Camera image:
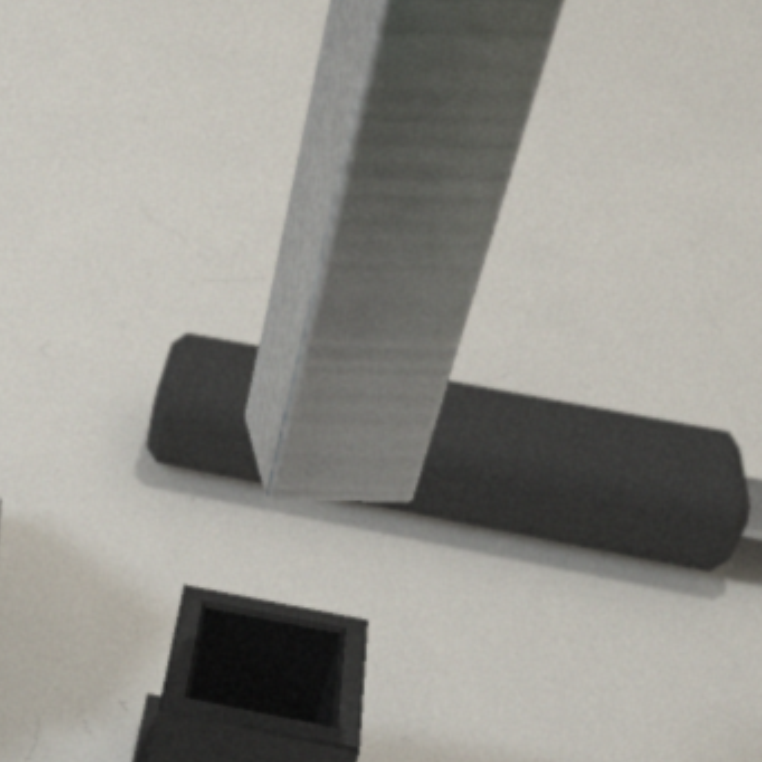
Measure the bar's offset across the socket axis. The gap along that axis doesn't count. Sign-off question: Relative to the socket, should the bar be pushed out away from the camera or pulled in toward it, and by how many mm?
In toward the camera, 6 mm
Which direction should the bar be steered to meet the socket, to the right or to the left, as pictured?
It should be steered to the left.
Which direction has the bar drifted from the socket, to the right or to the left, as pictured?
It has drifted to the right.
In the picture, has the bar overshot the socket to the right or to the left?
It has overshot to the right.
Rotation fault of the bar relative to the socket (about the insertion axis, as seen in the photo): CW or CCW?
CCW
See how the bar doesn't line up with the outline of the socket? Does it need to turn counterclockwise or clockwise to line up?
clockwise
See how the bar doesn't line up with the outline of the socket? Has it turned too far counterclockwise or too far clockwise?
counterclockwise
